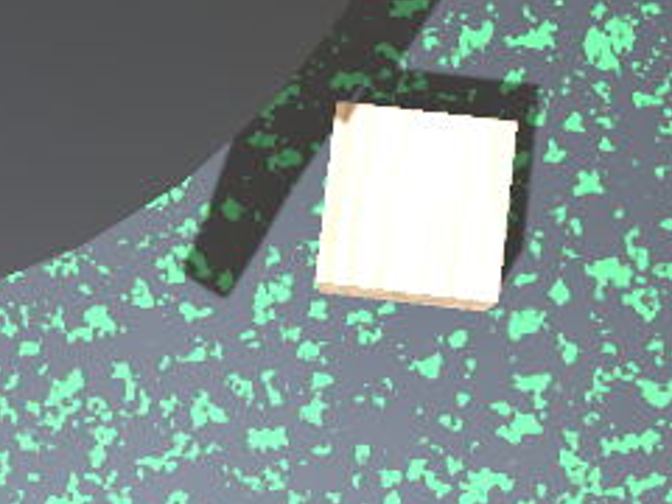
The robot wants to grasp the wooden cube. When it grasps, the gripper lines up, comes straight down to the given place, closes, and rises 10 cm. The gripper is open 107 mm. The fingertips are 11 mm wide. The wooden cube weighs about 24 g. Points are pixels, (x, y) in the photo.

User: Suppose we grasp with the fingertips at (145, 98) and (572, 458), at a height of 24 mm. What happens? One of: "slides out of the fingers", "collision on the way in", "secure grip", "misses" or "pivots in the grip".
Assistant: slides out of the fingers
